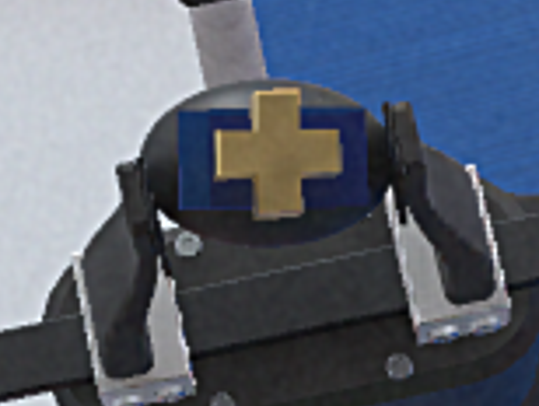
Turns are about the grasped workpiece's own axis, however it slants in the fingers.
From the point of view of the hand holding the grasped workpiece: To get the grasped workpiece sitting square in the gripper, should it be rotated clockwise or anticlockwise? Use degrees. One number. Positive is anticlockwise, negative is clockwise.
-11
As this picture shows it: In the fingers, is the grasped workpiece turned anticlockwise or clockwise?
clockwise
